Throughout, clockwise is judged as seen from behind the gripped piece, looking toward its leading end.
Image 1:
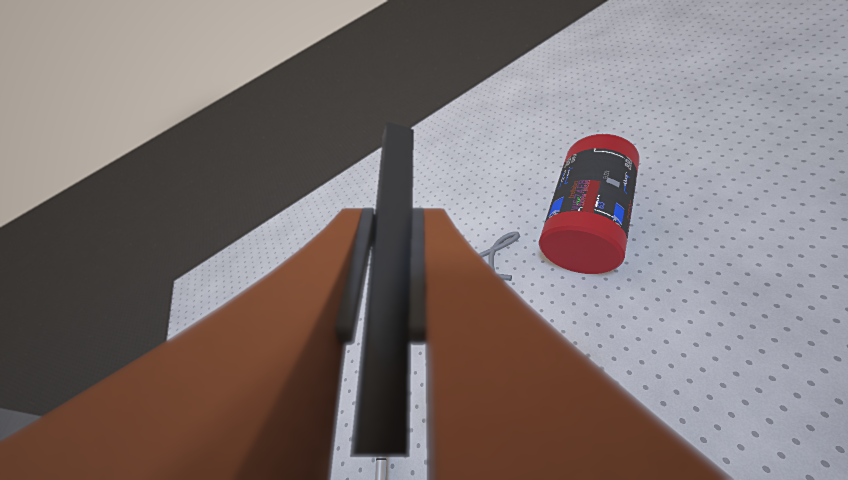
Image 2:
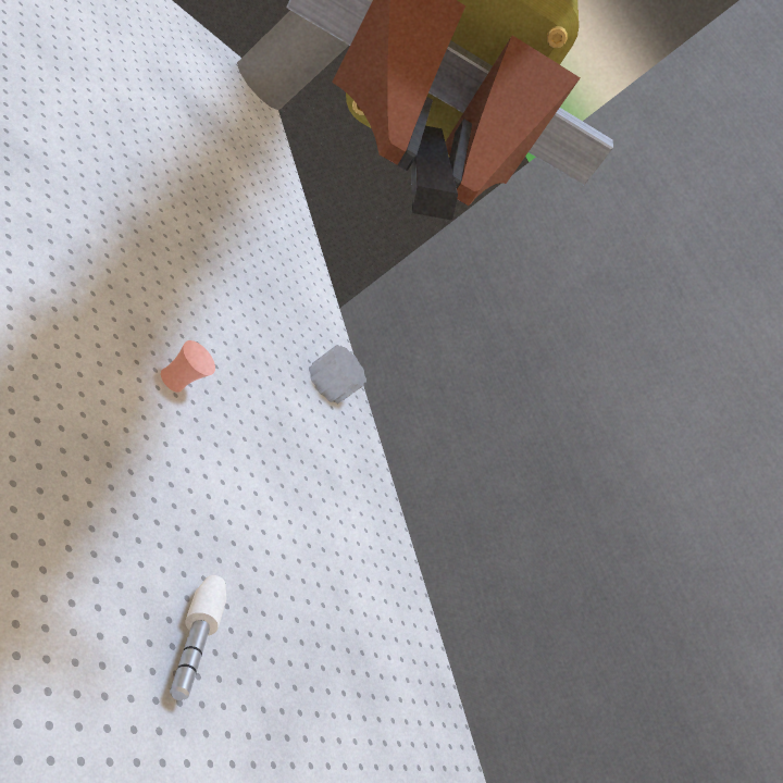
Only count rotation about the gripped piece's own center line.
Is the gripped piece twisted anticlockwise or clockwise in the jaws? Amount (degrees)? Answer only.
clockwise, 19.1°
